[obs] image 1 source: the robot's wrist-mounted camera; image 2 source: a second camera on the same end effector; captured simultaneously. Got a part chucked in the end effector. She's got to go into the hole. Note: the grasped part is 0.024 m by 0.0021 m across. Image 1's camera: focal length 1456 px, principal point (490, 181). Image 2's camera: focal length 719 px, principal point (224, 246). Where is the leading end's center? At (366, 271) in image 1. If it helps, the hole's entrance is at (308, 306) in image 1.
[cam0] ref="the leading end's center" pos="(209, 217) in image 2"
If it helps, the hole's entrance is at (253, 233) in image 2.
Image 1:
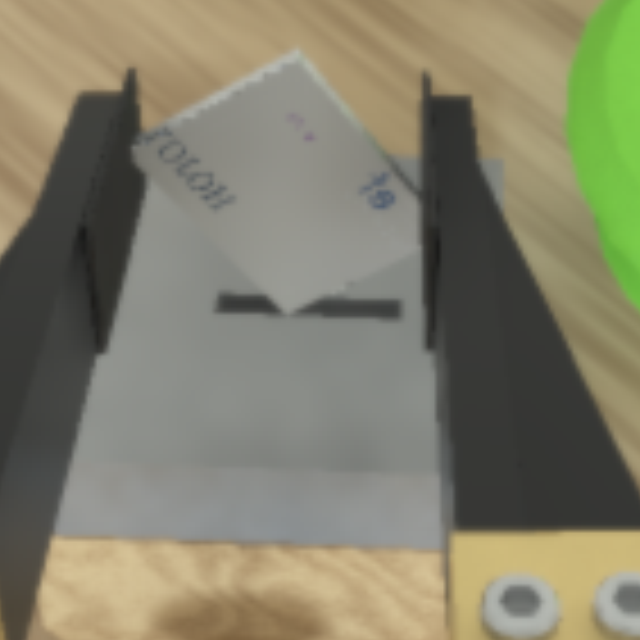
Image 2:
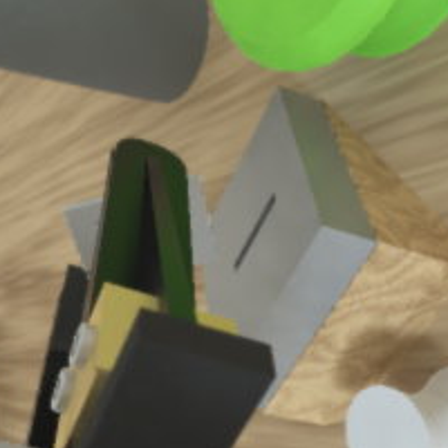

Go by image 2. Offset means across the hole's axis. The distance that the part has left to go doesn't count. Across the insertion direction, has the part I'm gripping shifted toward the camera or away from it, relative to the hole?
It has shifted toward the camera.
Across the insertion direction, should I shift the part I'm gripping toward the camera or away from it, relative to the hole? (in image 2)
I should shift it away from the camera.
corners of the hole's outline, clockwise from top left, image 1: (218, 293), (402, 300), (400, 319), (213, 312)
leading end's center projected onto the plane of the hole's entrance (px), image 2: (275, 237)
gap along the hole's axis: 17.7 mm
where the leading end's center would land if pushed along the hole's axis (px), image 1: (368, 373)
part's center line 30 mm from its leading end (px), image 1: (220, 112)
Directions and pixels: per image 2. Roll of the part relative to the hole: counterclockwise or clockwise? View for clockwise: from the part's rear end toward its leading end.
counterclockwise
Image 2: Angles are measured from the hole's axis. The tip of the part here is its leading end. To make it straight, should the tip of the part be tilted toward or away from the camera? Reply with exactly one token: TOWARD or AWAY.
AWAY
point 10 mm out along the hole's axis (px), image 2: (219, 224)
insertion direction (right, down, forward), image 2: [0.92, 0.26, 0.30]
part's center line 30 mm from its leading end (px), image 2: (86, 248)
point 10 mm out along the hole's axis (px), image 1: (306, 250)
